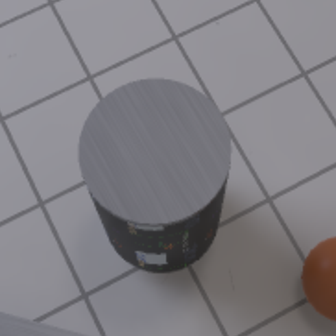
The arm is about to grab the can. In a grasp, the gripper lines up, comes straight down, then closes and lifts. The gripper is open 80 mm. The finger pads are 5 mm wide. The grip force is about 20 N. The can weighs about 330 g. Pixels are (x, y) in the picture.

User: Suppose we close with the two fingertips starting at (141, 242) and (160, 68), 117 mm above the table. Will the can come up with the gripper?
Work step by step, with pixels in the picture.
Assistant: Way in: clear.
The fingers overlap it by 5 mm from their tips.
Width at the pads: 65 mm
Once gripped, the pads press on it head-on.
Weight: about 330 g
Center of mass: (158, 186), 2 mm horizontally from the middle of where it's gripped
The pads can hold that.
Answer: Yes
